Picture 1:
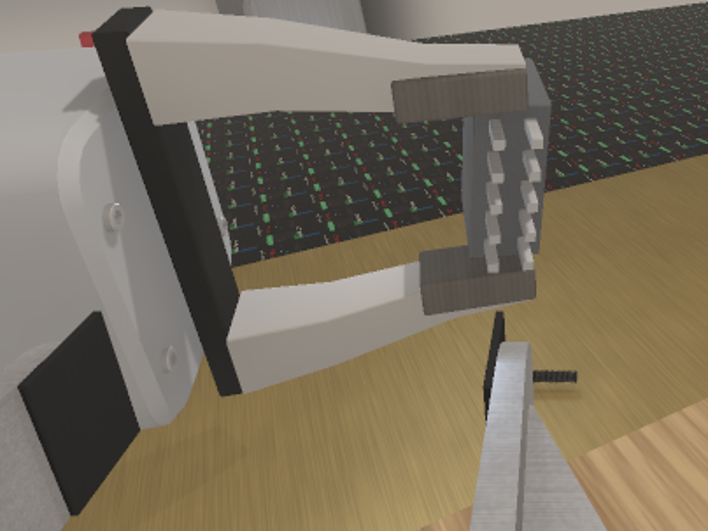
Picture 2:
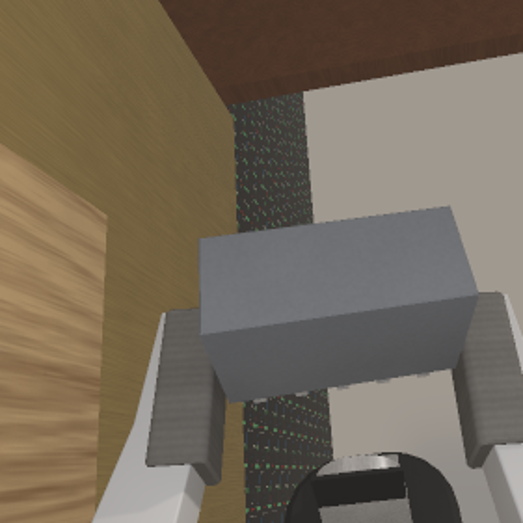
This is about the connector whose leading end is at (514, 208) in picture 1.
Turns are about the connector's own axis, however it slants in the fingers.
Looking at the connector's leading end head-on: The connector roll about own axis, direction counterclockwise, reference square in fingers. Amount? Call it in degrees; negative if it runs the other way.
-6
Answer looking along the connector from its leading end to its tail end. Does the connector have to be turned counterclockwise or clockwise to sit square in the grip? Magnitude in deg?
Counterclockwise, 6°
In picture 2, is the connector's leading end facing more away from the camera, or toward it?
Away
